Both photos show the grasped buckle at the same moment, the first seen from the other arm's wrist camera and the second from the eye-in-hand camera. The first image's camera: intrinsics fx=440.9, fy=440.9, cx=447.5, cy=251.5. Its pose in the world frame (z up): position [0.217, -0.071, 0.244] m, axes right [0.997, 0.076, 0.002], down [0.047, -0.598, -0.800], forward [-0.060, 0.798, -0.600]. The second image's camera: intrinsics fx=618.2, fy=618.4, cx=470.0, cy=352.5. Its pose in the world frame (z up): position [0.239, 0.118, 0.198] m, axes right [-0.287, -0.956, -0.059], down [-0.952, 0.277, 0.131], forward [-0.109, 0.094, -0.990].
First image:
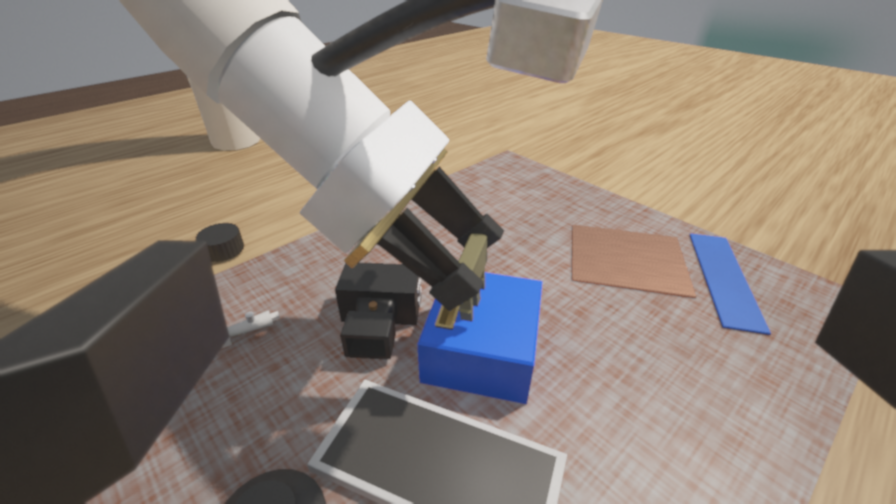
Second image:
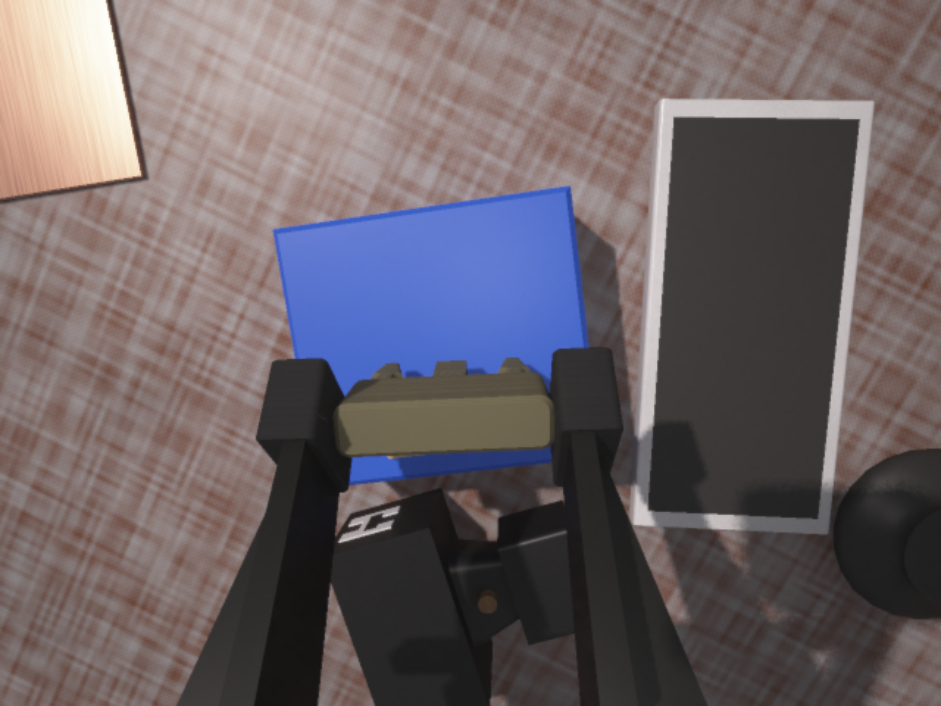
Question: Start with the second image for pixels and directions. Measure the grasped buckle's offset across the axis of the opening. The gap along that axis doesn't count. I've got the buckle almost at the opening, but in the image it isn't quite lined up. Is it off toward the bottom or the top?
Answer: top
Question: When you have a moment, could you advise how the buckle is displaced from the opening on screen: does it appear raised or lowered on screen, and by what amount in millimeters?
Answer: Raised, 15.0 mm
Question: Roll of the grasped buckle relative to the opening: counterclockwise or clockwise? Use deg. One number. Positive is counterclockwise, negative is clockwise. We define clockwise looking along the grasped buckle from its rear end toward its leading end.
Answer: -5
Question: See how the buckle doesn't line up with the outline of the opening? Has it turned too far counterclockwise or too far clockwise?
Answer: clockwise
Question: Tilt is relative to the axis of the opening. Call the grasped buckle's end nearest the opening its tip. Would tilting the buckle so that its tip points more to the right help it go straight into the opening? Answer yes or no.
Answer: yes
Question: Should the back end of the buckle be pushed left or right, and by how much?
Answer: Left, 3°
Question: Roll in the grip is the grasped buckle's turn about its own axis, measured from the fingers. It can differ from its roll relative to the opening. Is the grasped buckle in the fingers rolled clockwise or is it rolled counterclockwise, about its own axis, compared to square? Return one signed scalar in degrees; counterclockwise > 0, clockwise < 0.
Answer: 0
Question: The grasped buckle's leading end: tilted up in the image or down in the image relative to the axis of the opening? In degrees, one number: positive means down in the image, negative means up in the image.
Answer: -4
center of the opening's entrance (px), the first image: (451,304)
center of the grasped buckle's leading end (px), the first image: (473,302)
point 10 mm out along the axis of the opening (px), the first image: (451,293)
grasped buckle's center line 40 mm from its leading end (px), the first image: (470,254)
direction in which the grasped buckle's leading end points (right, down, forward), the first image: [0.09, 0.79, 0.61]
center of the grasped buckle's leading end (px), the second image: (452,375)
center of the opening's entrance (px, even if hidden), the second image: (461,428)
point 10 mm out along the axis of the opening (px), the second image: (458,438)
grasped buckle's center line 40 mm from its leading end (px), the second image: (444,427)
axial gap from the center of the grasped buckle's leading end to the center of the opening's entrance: 5.3 mm
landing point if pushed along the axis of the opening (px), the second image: (454,371)
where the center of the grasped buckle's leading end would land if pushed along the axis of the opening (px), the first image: (473,308)
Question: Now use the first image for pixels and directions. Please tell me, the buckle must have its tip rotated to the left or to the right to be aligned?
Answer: To the left.
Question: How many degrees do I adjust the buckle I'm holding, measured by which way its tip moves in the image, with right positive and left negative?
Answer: -5°
